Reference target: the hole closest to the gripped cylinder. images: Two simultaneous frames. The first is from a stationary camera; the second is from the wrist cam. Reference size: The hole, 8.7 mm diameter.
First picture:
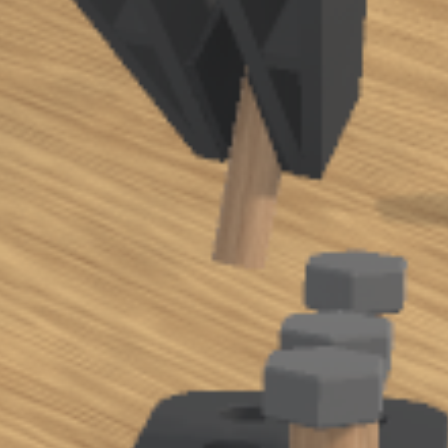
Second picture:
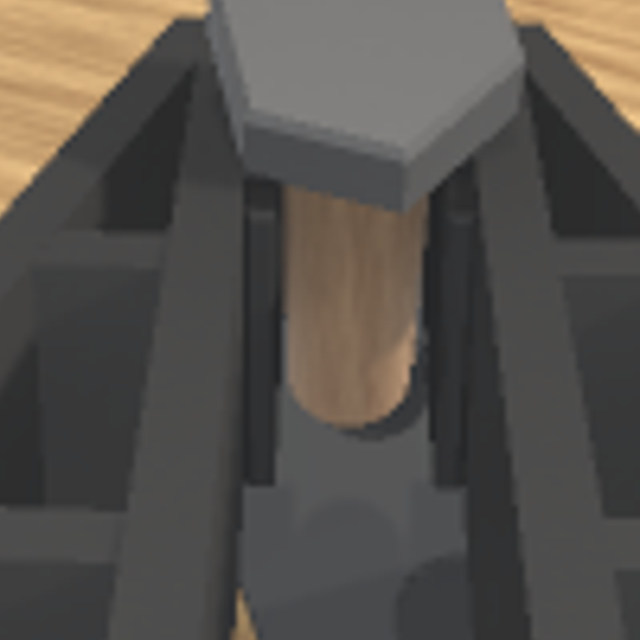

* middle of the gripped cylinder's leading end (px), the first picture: [237, 264]
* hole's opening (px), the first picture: [246, 413]
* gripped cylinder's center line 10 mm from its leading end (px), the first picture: [249, 196]
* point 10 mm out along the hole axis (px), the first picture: [247, 347]
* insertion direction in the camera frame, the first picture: [0.00, 0.96, 0.27]
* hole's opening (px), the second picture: [371, 380]
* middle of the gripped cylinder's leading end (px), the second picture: [348, 368]
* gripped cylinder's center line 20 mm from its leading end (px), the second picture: [354, 231]
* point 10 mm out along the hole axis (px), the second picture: [362, 351]
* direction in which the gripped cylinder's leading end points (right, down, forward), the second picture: [0.00, 0.55, 0.84]
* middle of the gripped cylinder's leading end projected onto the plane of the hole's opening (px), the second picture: [371, 433]
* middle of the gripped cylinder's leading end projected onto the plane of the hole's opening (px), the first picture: [234, 419]
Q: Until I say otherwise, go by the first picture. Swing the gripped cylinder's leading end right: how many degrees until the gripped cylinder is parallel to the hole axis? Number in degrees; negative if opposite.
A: 9
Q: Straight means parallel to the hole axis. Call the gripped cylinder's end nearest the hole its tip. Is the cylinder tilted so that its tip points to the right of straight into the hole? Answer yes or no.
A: no
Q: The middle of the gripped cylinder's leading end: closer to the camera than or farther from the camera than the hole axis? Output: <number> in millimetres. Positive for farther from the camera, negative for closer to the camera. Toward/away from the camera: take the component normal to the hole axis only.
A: -4
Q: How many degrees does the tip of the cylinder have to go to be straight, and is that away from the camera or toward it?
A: 7°, away from the camera
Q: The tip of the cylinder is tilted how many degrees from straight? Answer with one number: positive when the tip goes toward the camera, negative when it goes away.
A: +7°
